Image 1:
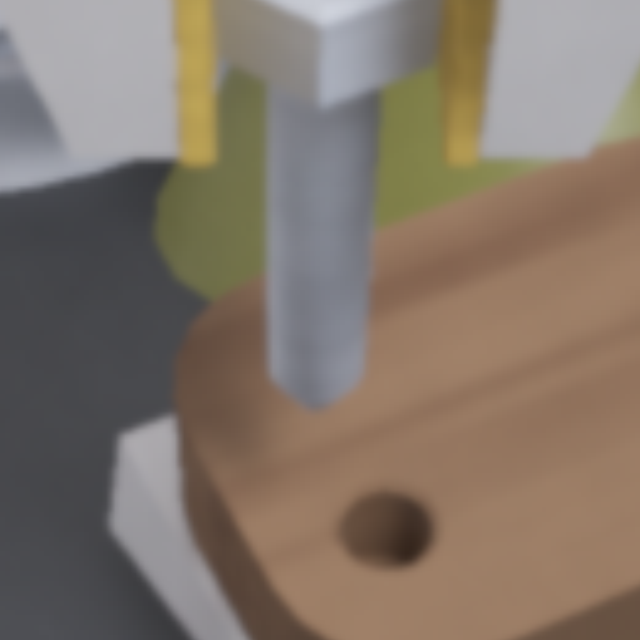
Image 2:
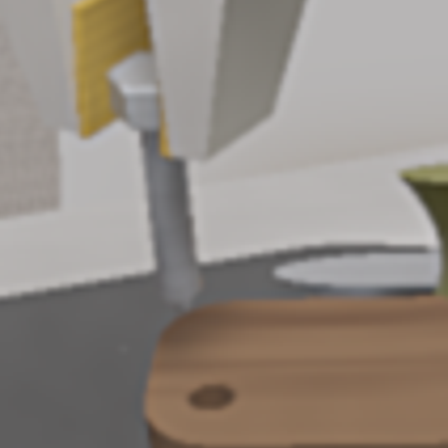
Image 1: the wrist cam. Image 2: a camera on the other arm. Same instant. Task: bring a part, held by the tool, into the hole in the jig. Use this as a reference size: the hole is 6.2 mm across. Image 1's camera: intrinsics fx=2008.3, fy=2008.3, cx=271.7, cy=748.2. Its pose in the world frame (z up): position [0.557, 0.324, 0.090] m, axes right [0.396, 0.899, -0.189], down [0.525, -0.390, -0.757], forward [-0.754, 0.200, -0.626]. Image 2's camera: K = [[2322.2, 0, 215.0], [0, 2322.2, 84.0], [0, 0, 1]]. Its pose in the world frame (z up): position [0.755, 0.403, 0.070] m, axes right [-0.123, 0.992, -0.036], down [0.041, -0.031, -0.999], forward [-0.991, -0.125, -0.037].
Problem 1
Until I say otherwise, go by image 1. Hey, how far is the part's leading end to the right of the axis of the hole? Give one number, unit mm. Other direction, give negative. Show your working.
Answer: Tip at [315, 397], hole at [386, 525]
Gap along the axis ≈ 10.9 mm
Pushed straight in, it lands at [312, 498]
Its miss has a component of 76.1 px left
Scale that way ≈ 15.17 px/mm
Offset = 76.1 / 15.17 = 5.0 mm
Answer: -5.0
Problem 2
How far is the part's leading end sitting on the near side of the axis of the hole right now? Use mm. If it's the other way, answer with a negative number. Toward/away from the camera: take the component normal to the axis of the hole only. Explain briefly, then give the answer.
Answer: Image 1: tip at [315, 397], hole at [386, 525]
Image 2: tip at [181, 308], hole at [211, 394]
Let g be the gap along the axis, d the offset away from image 1's camera, and s the offset to the right in image 1
s ≈ -5.0 mm
In image 1 it looks 7.4 mm out along the axis: 0.55 g + 0.83 d + 0.03 s = 7.4
In image 2 it looks 11.5 mm out along the axis: 0.82 g + 0.45 d - 0.36 s = 11.5
Solving: g = 10.7 mm, d = 2.0 mm
Answer: -2.0
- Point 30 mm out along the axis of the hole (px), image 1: [415, 207]
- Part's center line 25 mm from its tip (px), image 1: [324, 93]
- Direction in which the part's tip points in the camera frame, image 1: [0.00, 0.46, 0.89]
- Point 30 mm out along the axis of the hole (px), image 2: [190, 199]
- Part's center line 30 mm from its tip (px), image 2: [159, 108]
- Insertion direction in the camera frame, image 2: [0.09, 0.88, 0.46]
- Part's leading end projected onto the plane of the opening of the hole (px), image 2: [188, 377]
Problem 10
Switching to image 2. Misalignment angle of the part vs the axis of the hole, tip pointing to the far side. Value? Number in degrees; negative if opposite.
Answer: 0
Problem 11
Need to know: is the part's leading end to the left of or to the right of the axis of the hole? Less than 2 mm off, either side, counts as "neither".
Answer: Left
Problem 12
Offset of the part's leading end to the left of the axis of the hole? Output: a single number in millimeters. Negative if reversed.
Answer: 2.7
